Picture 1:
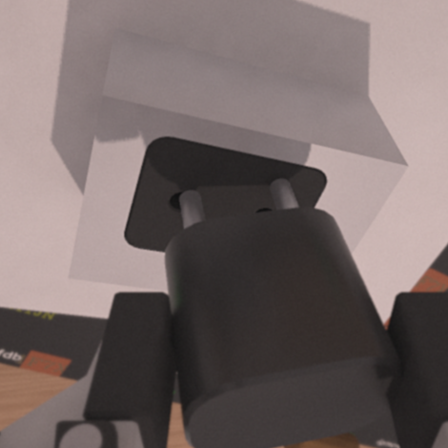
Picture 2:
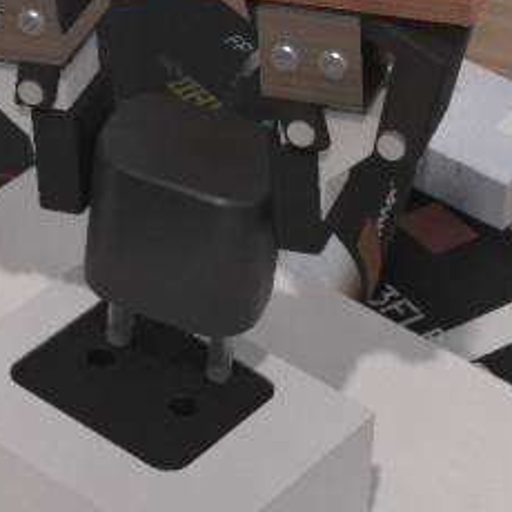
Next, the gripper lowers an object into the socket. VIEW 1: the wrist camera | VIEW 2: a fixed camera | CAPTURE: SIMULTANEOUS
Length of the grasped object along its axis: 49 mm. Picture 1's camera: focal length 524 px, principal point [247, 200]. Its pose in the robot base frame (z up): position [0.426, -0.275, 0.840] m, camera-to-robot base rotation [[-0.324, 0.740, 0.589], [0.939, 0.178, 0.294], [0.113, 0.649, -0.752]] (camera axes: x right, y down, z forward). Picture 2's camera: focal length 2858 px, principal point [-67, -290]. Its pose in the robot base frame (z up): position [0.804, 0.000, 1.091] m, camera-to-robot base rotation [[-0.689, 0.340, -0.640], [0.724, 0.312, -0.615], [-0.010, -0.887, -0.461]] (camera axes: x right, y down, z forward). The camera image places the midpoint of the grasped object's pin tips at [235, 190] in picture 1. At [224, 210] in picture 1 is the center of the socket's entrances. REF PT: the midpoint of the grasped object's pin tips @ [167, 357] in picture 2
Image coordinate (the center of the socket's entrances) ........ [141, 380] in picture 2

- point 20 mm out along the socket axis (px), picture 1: [232, 279]
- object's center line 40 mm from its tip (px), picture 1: [281, 360]
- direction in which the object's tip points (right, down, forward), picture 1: [-0.20, -0.67, 0.72]
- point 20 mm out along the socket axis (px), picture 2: [144, 290]
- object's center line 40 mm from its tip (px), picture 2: [189, 184]
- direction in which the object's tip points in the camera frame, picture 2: [-0.05, 0.85, 0.52]
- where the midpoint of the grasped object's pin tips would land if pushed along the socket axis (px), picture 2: [167, 362]
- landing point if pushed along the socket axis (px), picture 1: [234, 187]

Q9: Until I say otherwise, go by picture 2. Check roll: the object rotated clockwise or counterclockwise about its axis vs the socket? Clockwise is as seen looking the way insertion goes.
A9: counterclockwise

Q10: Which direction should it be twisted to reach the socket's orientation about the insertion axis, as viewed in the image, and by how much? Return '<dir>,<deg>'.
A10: clockwise,18.9

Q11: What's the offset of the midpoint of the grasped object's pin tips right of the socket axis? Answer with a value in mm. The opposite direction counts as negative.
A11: 4.3

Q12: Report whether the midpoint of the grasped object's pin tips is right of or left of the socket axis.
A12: right

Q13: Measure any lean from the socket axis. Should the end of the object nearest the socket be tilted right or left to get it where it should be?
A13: right

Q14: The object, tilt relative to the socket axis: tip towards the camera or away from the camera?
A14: away

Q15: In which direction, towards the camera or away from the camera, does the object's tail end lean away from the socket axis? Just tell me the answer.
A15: towards

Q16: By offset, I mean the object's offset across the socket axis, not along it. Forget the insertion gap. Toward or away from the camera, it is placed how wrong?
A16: Too far away from the camera

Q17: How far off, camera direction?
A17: 5.1 mm too far from the camera.

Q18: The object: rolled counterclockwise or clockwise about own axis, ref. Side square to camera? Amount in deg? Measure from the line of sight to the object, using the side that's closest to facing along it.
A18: clockwise, 15.5°

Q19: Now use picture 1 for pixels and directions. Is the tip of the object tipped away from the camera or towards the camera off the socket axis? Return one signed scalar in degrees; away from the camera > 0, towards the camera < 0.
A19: -2.6

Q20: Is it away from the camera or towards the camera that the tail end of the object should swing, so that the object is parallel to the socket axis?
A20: towards
